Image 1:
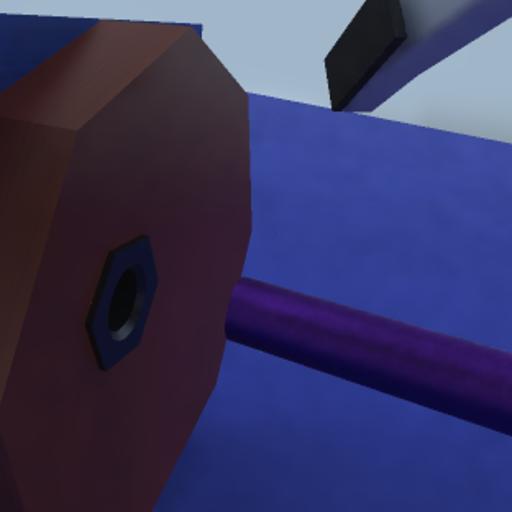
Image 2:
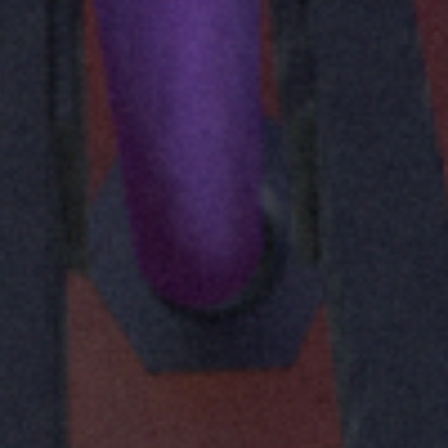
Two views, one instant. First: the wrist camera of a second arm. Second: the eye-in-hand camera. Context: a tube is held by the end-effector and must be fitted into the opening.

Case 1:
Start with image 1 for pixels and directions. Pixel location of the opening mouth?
[128, 301]

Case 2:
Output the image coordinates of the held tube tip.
[237, 308]

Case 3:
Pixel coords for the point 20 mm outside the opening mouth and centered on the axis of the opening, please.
[236, 337]

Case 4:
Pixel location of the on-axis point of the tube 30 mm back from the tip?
[443, 372]

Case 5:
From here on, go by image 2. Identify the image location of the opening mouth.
[211, 240]

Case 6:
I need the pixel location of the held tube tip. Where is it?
[197, 239]

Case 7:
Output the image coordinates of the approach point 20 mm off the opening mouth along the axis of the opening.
[207, 181]

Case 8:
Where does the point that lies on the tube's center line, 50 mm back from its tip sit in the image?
[181, 46]

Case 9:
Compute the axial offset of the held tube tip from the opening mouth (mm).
19.2 mm

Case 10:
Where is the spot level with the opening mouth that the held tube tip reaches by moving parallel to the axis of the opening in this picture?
[201, 292]

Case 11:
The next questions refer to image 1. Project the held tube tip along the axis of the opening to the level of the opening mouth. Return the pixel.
[133, 276]

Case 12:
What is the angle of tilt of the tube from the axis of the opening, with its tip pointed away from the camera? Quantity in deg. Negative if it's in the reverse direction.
0

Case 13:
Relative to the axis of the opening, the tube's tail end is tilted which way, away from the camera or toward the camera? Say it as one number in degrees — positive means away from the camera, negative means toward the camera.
0

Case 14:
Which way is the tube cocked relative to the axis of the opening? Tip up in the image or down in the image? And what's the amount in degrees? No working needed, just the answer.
Up, 1°
